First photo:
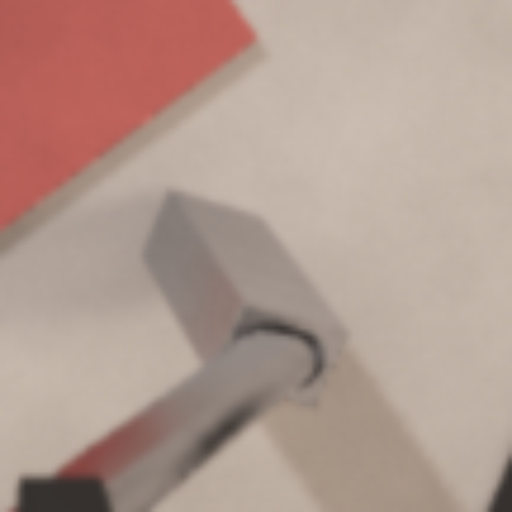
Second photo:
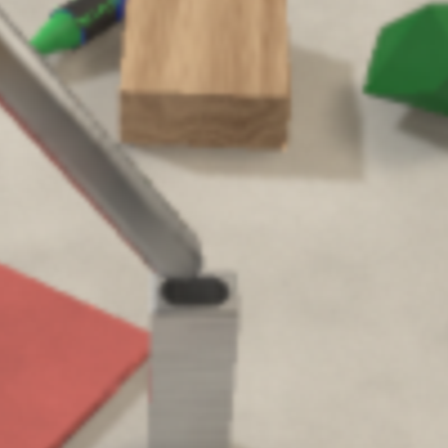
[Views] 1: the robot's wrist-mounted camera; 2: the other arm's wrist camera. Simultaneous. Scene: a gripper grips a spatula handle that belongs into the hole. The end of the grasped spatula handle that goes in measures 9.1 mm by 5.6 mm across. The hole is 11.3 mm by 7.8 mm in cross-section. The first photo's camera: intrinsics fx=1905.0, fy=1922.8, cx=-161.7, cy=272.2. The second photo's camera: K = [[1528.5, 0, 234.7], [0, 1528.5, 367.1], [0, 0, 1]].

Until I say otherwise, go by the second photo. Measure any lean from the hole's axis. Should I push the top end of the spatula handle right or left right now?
Right
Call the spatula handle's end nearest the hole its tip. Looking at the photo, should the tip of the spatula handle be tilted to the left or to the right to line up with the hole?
To the left.
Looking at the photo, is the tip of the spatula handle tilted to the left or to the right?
To the right.
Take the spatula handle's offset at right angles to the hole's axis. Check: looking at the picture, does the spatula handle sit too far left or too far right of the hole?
Too far left
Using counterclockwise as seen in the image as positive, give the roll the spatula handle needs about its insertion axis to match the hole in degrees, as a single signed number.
-17
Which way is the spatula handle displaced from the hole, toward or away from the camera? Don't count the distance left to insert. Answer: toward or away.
away
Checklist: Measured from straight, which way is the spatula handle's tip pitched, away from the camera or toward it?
The tip is pitched 5° away from the camera.
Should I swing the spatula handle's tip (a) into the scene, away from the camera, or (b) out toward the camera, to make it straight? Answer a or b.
b
